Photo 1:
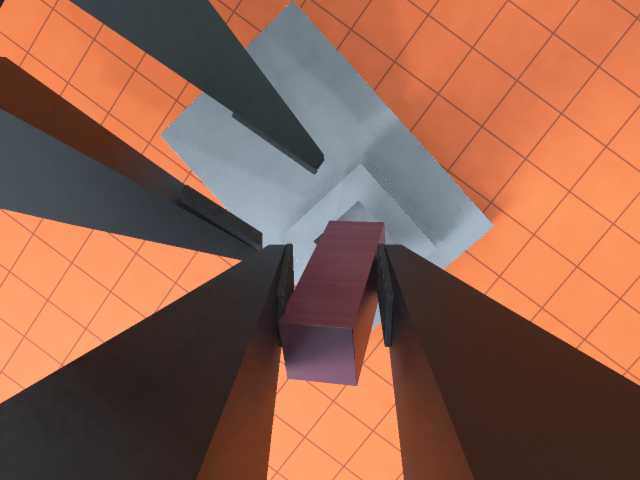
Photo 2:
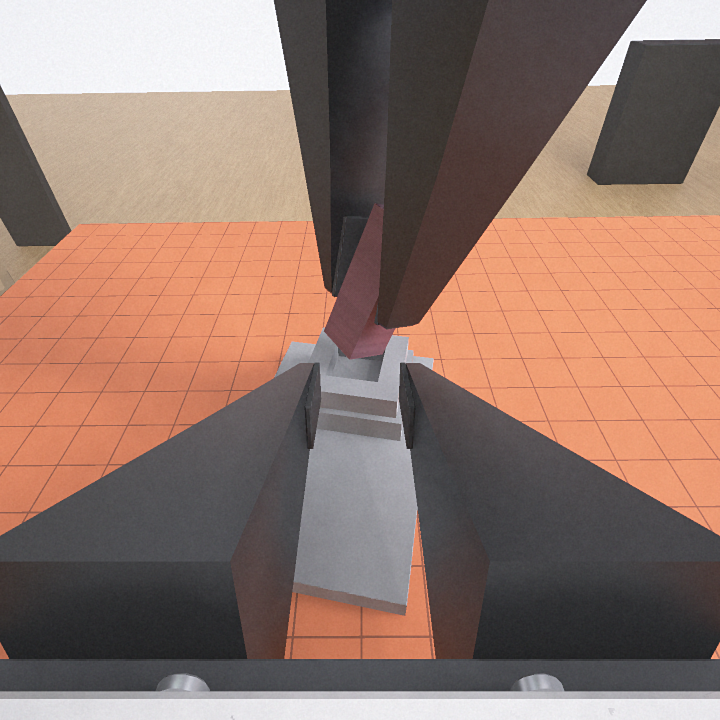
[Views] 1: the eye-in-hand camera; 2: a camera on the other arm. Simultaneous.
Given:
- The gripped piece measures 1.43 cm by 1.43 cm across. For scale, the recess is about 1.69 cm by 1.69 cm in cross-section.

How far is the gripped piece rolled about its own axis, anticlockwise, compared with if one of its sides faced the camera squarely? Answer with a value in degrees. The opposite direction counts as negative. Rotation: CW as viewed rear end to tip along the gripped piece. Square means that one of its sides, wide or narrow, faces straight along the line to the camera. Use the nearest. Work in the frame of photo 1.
21

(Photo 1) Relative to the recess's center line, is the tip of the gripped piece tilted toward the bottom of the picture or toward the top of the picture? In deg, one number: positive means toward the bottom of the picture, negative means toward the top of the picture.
-22

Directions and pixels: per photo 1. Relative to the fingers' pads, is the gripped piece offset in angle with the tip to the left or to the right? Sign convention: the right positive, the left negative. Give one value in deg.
13

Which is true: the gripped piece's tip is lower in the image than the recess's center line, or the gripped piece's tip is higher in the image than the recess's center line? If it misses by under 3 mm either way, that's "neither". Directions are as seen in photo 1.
neither

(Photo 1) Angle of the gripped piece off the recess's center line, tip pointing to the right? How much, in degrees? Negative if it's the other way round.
7
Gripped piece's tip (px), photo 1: (358, 245)
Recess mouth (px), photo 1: (356, 243)
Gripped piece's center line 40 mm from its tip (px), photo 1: (320, 347)
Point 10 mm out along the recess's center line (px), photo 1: (354, 249)
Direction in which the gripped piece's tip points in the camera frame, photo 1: [0.22, -0.49, 0.85]
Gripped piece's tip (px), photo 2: (353, 343)
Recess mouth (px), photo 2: (356, 360)
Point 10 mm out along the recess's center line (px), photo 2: (356, 337)
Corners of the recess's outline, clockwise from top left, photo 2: (337, 341), (386, 347), (377, 382), (325, 375)
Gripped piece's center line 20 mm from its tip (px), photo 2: (377, 289)
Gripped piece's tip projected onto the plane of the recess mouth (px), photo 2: (353, 360)
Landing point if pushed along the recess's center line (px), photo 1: (359, 242)

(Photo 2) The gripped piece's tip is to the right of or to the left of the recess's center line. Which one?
Left

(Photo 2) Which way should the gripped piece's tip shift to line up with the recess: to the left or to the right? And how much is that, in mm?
Right, 1 mm

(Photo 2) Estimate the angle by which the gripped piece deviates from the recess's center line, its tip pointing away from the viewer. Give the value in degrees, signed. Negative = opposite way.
-7

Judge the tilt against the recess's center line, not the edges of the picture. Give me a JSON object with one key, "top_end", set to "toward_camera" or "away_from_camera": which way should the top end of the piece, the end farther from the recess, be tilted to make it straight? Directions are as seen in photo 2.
{"top_end": "toward_camera"}

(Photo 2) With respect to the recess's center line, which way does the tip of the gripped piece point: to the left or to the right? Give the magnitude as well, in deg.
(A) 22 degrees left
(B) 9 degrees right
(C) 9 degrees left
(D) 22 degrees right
A

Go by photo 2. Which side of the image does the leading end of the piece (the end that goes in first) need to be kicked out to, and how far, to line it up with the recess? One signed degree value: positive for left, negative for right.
-22°
